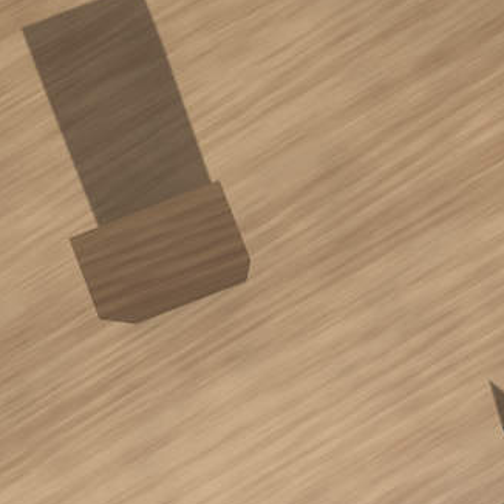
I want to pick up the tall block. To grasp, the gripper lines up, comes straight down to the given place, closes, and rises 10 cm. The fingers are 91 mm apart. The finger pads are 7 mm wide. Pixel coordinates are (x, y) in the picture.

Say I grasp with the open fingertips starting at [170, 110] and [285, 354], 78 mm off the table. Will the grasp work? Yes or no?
Yes
